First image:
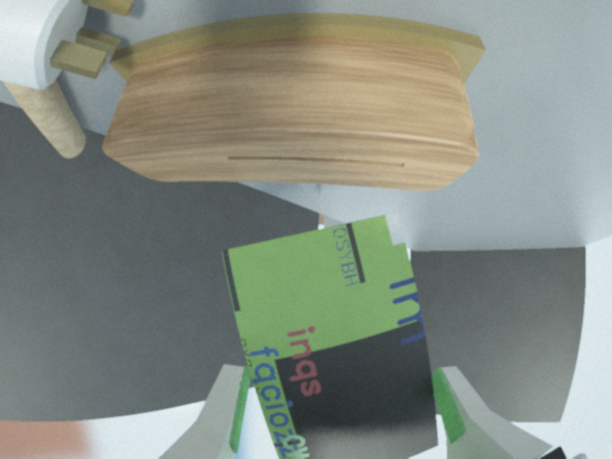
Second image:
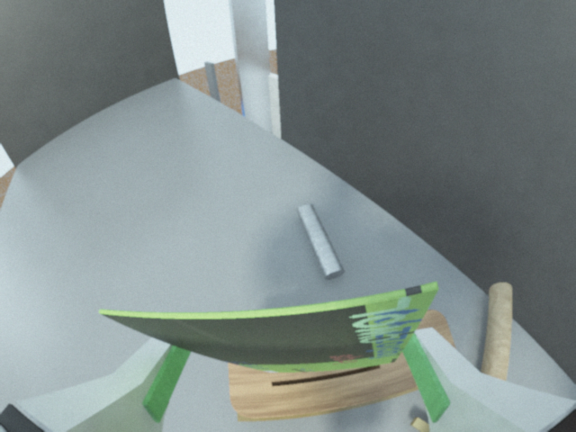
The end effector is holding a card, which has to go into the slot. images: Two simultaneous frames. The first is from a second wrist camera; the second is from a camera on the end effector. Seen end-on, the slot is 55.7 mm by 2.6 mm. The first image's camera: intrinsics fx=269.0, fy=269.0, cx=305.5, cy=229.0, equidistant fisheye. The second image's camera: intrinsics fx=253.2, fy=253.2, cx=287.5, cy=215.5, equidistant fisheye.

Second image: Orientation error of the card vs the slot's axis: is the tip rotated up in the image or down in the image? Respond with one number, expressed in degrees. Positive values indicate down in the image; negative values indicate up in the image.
-1

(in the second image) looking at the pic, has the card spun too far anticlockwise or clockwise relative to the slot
clockwise

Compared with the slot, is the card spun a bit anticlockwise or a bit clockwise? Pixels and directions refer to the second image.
clockwise

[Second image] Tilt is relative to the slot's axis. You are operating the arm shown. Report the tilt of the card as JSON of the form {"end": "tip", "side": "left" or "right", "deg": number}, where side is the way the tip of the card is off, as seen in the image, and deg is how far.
{"end": "tip", "side": "right", "deg": 17}

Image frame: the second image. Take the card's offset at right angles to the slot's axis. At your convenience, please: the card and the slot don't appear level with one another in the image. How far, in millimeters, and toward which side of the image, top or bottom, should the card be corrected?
Toward the bottom, 1.7 mm

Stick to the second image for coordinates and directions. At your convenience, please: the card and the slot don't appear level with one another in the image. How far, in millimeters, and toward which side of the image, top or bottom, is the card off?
Toward the top, 1.7 mm

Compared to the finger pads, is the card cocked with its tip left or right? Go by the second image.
Right

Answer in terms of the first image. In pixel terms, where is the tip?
(312, 230)

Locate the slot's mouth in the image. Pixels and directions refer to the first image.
(313, 159)

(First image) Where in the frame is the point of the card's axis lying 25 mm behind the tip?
(331, 315)

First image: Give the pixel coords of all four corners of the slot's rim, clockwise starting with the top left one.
(226, 156), (405, 163), (403, 167), (228, 159)

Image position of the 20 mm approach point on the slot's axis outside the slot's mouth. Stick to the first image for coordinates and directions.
(309, 223)

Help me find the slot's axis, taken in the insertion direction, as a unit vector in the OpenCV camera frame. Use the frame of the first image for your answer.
[0.07, -0.99, 0.15]

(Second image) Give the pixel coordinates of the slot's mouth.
(327, 377)

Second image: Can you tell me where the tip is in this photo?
(330, 369)

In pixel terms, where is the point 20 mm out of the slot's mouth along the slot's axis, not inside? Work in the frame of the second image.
(332, 373)

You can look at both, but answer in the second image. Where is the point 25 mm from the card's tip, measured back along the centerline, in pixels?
(317, 364)

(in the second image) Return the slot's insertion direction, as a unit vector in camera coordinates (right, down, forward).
[0.03, 0.66, 0.75]

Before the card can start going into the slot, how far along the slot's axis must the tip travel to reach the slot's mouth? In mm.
21.7 mm

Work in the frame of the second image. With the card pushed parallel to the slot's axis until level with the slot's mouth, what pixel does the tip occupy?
(325, 374)

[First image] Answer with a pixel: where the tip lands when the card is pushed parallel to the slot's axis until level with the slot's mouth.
(316, 161)

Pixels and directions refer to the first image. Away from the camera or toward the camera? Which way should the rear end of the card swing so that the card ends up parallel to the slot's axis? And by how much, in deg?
Away, 1°

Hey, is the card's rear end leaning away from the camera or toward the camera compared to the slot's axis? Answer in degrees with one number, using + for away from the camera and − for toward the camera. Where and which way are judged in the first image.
-1
